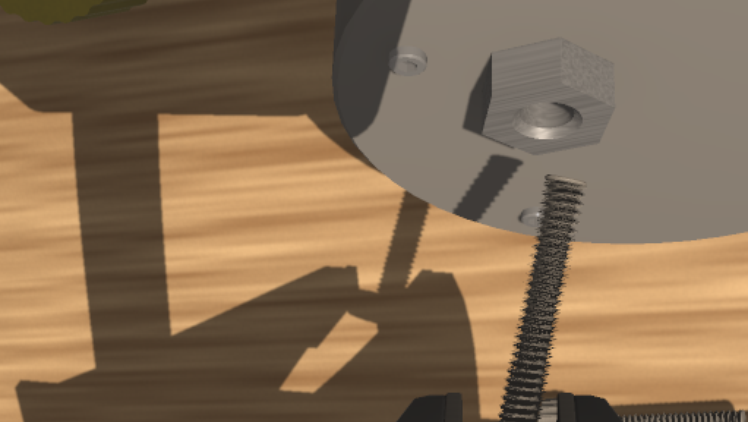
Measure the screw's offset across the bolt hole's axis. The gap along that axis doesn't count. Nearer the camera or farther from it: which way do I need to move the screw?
Farther from it.

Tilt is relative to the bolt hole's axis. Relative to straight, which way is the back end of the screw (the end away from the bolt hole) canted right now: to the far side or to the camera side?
Far side

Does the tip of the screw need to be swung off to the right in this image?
No.

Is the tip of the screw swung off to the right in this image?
Yes.

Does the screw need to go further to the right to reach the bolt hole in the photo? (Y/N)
N

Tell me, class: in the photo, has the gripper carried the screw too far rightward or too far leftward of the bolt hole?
It has carried it too far rightward.

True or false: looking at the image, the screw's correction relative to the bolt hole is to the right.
False
